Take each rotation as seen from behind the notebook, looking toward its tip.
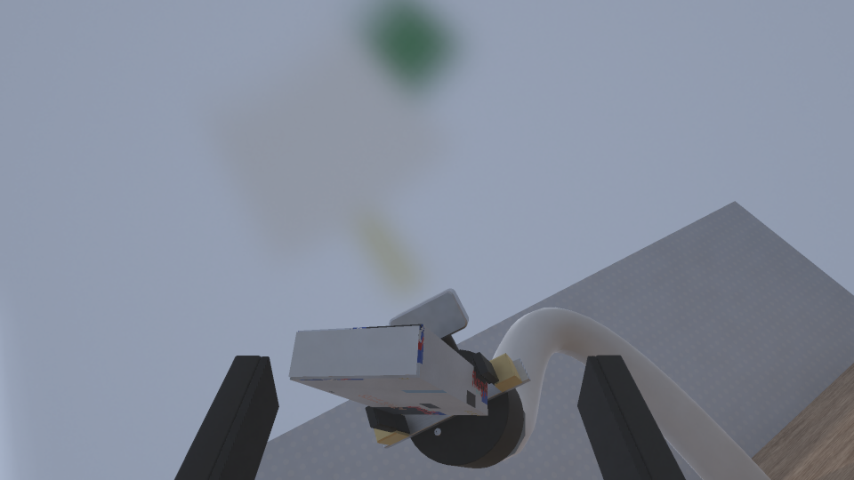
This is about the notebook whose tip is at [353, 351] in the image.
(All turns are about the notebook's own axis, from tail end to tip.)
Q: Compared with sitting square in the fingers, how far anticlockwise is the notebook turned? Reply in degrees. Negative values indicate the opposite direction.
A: 24
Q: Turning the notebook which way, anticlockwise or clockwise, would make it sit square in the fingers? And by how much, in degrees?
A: 24° clockwise
